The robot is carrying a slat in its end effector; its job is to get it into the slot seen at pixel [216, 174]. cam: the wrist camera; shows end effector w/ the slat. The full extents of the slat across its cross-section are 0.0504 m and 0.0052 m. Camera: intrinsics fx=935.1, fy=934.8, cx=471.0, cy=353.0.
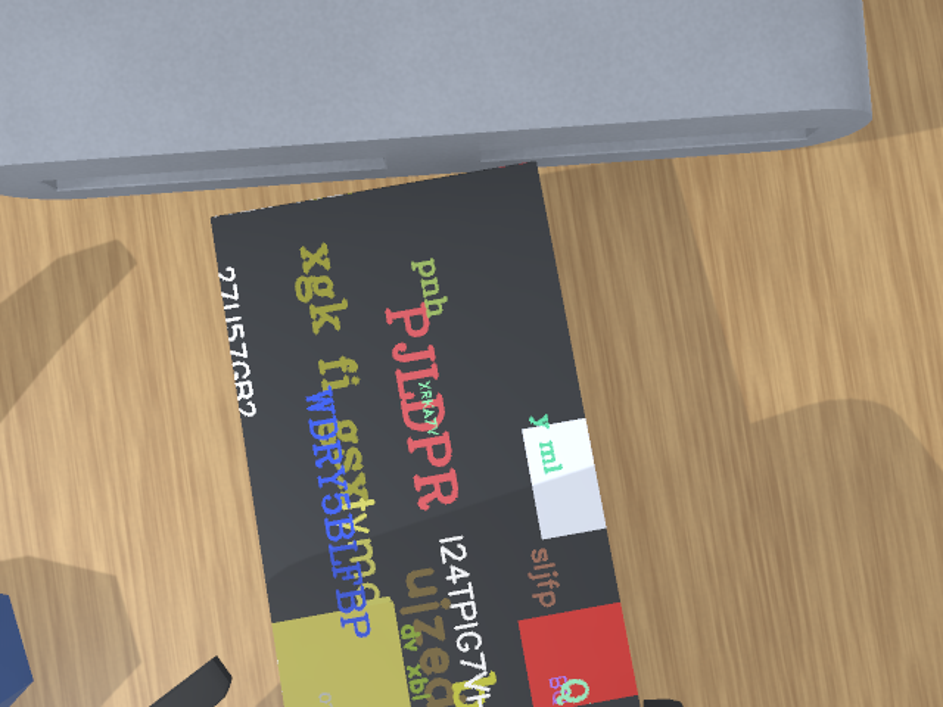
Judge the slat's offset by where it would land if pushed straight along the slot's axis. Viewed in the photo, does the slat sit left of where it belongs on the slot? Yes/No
No
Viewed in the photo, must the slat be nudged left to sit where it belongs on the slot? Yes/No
Yes
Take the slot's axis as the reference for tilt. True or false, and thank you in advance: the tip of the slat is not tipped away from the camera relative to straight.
False
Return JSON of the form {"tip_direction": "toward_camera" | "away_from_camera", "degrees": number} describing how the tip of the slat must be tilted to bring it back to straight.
{"tip_direction": "toward_camera", "degrees": 5}
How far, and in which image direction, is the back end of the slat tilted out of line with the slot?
5° to the right
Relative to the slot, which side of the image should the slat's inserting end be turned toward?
Right
